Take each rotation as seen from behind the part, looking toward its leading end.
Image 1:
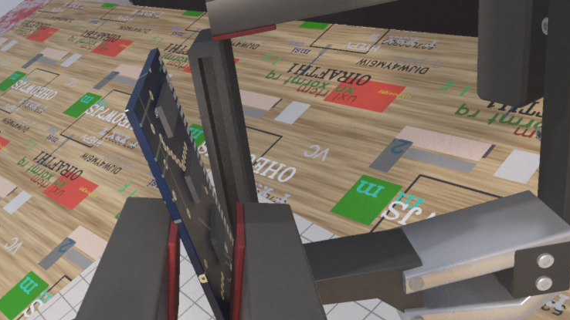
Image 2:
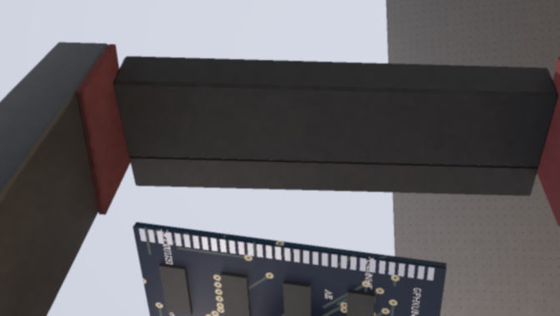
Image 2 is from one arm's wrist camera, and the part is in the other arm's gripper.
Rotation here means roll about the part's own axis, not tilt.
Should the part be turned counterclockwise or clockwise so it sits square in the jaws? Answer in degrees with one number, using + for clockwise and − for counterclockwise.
22

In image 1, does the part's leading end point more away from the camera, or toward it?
Away
